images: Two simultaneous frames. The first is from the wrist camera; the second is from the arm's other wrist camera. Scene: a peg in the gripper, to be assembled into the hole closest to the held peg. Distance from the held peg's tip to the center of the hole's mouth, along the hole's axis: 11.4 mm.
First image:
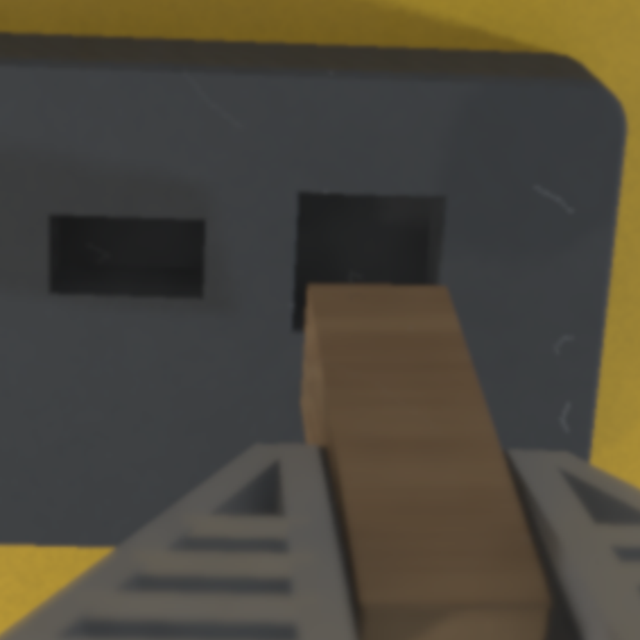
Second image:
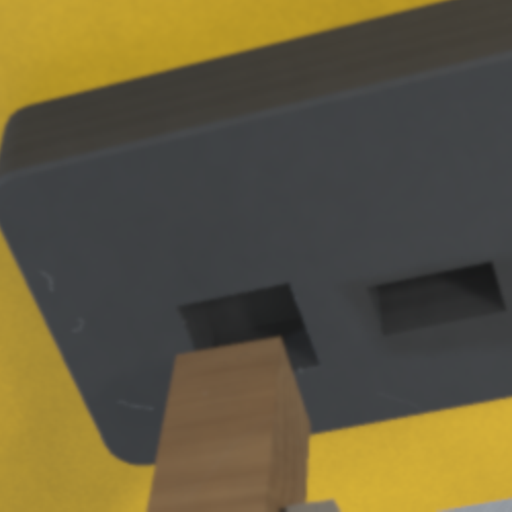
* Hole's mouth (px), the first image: (367, 264)
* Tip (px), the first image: (372, 343)
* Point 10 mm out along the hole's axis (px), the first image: (375, 300)
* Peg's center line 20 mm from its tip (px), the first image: (401, 474)
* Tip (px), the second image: (243, 388)
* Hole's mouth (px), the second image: (250, 337)
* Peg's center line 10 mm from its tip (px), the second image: (236, 450)
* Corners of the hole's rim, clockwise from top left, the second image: (178, 307), (289, 283), (320, 366), (212, 388)
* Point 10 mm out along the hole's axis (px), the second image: (251, 401)
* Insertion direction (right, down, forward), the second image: [0.07, -0.46, 0.88]
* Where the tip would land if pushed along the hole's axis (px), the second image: (243, 315)
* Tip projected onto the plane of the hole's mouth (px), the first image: (362, 300)

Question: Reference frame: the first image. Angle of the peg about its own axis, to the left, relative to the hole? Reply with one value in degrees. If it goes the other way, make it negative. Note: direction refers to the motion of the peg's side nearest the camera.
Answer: 0

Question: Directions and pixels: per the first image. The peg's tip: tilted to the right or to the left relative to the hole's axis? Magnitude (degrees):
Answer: 0 deg

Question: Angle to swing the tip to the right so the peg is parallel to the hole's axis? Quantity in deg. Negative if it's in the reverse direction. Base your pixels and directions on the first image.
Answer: 0

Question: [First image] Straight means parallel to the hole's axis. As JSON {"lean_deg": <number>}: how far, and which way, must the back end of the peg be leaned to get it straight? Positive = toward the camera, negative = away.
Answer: {"lean_deg": 9}

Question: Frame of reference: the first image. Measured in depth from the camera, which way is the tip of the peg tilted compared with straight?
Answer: Toward the camera

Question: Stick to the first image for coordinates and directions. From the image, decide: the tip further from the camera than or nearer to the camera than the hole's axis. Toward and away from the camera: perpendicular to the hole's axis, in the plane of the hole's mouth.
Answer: Further

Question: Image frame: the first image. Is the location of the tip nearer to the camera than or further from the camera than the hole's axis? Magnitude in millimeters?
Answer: 3.4 mm further
